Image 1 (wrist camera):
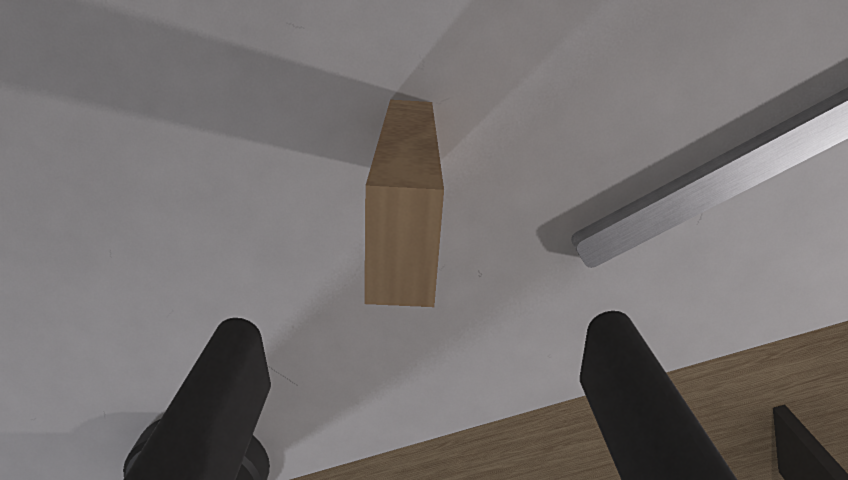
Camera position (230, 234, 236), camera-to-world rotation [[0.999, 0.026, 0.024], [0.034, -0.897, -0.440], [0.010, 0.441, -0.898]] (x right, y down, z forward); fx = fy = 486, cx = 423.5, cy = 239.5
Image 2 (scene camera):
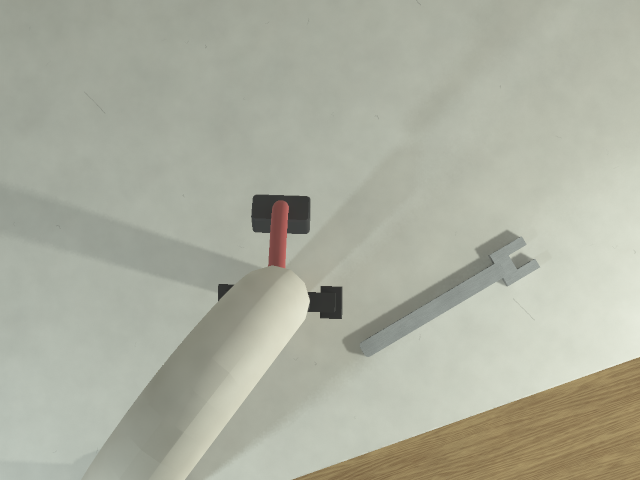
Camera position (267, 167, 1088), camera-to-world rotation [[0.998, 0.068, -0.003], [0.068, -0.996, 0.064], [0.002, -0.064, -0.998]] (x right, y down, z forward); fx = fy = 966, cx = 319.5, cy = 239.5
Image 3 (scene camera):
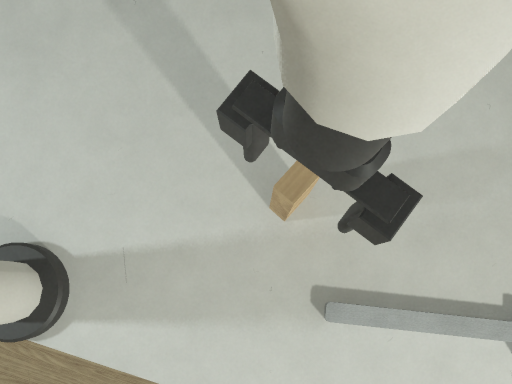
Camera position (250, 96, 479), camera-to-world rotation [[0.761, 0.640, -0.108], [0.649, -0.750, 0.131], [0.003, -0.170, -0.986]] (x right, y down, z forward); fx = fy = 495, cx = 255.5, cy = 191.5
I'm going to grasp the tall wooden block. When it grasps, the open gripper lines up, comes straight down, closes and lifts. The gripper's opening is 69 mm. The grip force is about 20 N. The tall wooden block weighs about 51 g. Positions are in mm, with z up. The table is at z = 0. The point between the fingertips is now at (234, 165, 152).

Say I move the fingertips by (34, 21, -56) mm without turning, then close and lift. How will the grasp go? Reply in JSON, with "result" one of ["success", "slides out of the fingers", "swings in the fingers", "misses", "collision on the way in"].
{"result": "collision on the way in"}
